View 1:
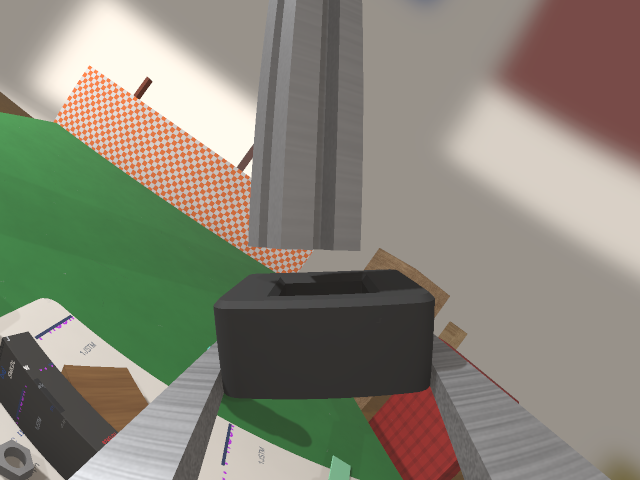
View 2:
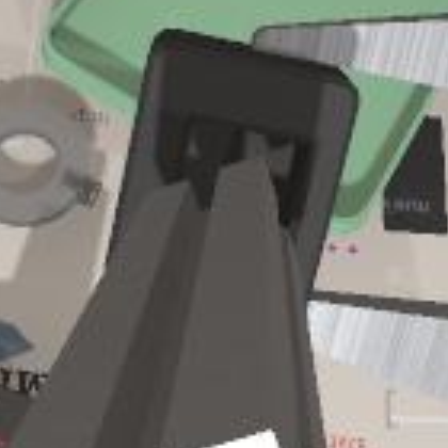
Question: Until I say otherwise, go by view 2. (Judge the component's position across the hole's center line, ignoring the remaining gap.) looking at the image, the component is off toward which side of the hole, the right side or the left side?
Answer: the left side
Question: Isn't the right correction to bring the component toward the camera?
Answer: Yes
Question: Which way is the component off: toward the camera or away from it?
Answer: Away from the camera, 4.1 mm.
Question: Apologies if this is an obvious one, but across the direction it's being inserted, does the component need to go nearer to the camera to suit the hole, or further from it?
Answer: nearer
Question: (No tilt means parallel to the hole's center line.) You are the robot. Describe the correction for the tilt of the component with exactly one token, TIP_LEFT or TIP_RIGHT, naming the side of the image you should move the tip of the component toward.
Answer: TIP_LEFT
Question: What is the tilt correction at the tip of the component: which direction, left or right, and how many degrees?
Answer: Left, 2°
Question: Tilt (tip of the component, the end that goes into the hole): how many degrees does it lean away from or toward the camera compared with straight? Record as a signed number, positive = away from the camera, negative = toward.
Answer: 5°
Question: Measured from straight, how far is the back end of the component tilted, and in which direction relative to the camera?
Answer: 5°, toward the camera
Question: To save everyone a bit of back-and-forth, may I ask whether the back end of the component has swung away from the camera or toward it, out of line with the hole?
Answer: Toward
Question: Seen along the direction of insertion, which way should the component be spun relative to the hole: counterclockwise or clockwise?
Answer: It should be spun clockwise.
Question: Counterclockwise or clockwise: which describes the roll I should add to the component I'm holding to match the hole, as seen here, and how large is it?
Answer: Clockwise, 31°.
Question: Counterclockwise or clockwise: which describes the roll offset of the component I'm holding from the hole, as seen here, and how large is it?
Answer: Counterclockwise, 31°.
